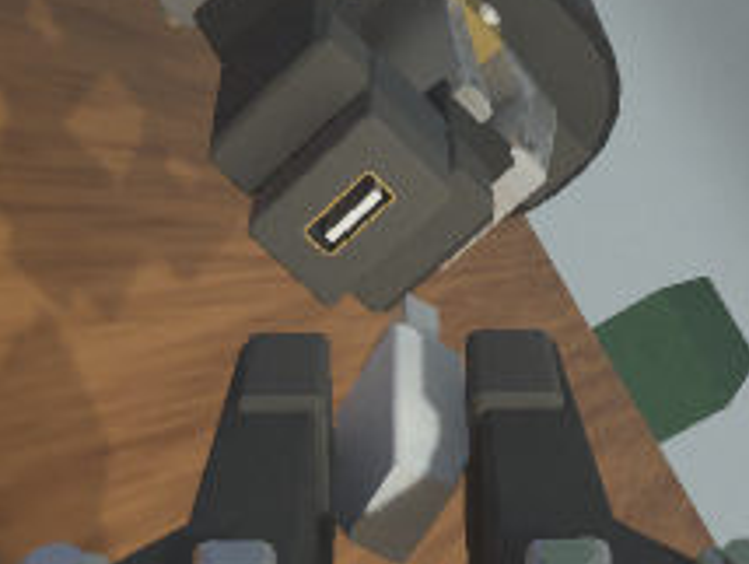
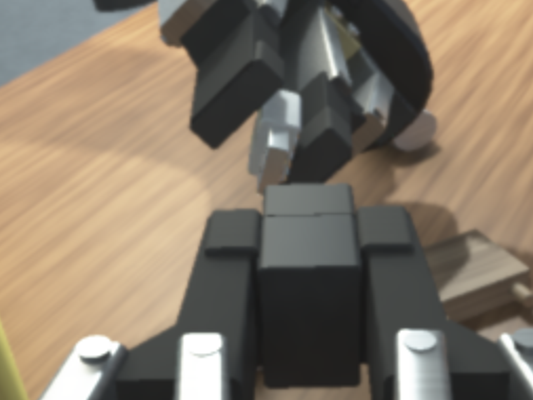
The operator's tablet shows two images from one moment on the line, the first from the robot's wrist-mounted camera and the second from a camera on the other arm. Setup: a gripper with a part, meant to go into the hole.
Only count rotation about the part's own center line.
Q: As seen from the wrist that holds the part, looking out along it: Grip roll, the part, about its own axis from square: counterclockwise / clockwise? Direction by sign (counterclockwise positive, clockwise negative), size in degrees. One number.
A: -30
